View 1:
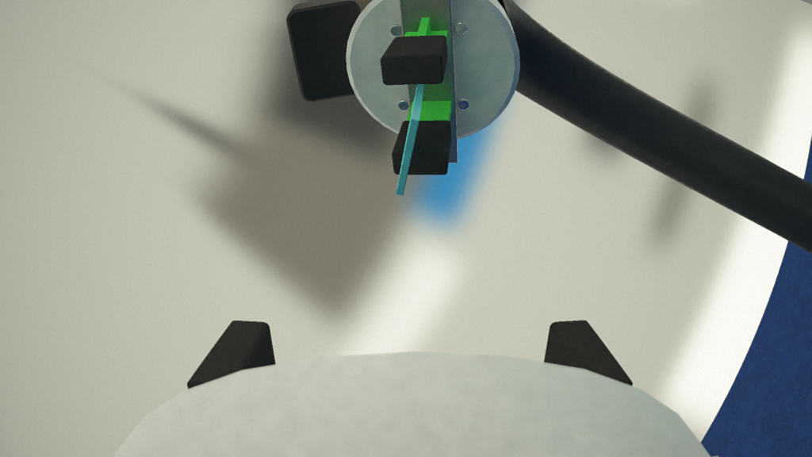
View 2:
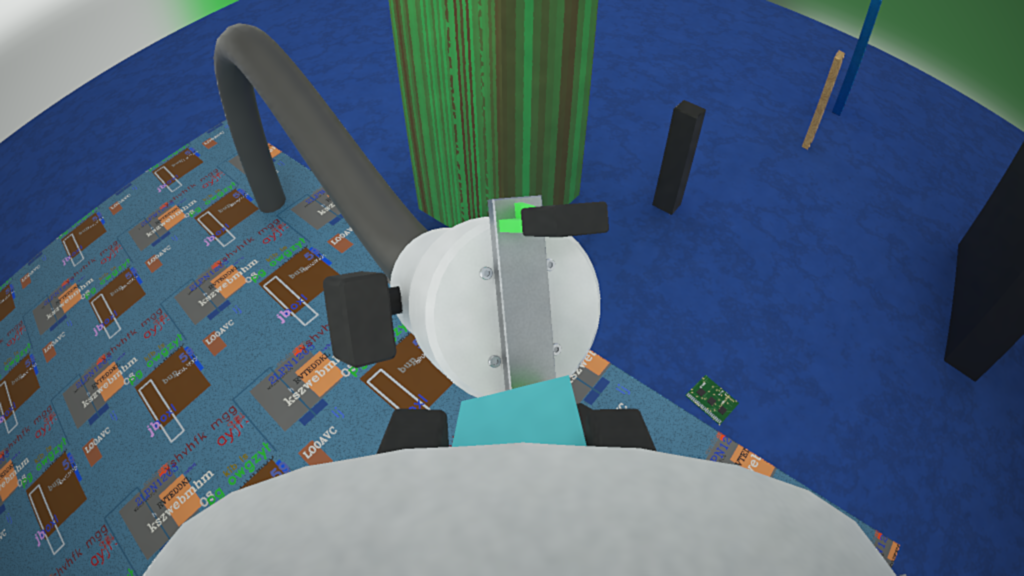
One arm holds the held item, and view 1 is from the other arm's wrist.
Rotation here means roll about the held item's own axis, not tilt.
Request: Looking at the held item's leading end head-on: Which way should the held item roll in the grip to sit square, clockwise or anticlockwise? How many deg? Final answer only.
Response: 15.1° anticlockwise
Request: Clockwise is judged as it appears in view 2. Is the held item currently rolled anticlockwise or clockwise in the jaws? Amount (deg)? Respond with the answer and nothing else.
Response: 15.1° anticlockwise
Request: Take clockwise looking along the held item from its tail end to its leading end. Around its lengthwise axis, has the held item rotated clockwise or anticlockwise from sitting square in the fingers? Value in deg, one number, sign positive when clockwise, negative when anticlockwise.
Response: -15.1
